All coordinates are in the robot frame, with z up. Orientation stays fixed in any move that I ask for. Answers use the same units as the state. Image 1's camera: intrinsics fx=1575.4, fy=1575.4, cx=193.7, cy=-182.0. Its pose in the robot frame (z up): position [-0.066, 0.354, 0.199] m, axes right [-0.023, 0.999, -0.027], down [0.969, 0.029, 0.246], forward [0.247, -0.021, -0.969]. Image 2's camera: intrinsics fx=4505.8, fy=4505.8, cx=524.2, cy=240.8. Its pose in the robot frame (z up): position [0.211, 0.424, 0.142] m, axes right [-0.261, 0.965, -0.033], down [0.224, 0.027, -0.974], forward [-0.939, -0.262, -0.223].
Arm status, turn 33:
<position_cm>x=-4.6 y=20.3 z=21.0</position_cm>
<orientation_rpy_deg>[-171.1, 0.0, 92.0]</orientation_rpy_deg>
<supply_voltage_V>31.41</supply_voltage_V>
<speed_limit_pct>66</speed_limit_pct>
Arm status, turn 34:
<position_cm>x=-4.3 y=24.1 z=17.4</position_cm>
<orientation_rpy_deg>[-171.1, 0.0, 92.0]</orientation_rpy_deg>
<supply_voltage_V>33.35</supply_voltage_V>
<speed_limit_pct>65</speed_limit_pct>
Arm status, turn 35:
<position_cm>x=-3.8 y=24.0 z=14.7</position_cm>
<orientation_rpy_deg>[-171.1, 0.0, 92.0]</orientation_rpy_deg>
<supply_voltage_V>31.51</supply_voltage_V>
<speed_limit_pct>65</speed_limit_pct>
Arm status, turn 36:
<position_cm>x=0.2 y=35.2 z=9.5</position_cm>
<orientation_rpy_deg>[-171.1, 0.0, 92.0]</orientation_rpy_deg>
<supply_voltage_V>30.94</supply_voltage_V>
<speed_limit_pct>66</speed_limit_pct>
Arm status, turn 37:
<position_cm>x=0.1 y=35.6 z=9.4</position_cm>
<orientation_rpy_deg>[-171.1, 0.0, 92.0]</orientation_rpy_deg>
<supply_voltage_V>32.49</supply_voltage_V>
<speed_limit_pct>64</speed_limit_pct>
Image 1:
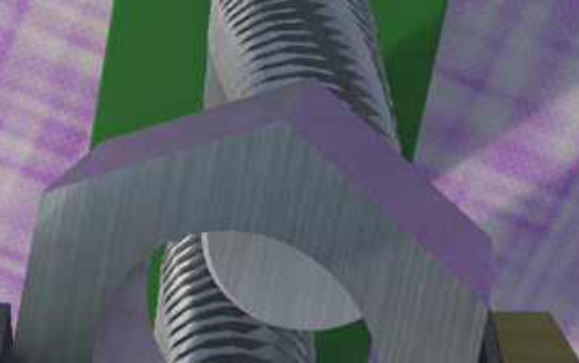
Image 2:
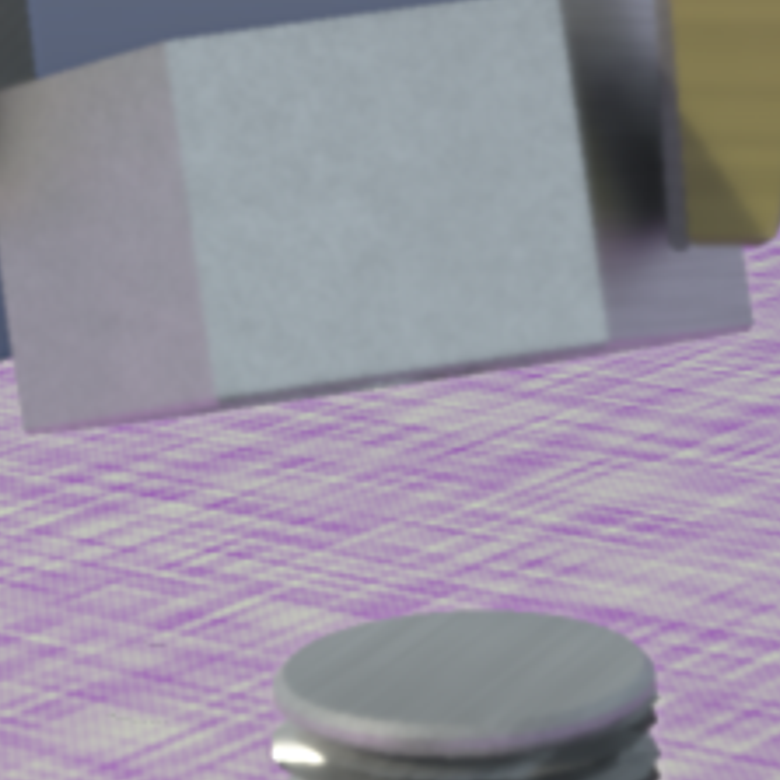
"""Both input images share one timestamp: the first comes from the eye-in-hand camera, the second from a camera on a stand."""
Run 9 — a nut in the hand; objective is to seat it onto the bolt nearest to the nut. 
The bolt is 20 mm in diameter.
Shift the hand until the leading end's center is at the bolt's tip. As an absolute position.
x=0.3 y=36.0 z=8.0

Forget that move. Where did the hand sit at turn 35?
x=-3.8 y=24.0 z=14.7
